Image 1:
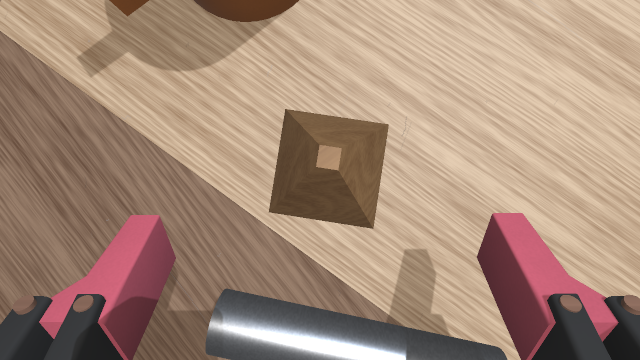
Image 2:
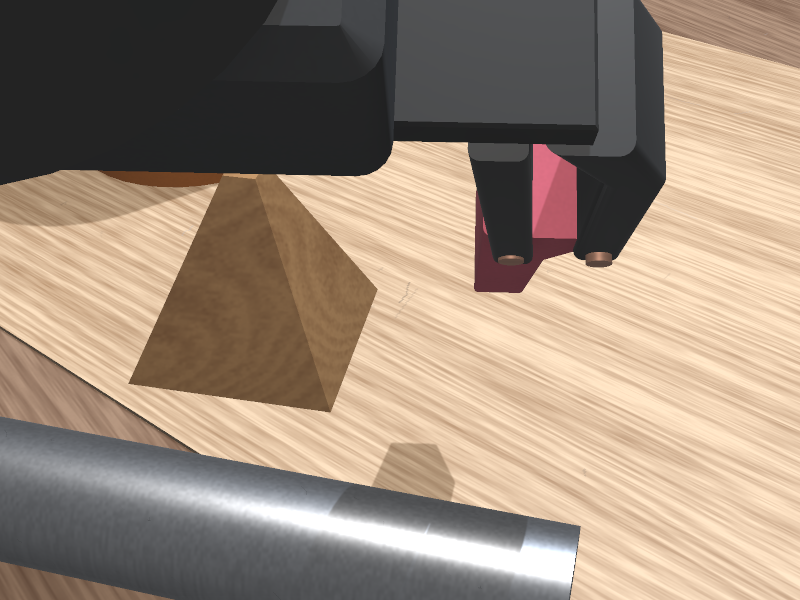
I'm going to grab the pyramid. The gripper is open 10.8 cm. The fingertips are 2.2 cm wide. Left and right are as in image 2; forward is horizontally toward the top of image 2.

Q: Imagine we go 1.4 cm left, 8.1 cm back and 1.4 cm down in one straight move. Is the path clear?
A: Yes
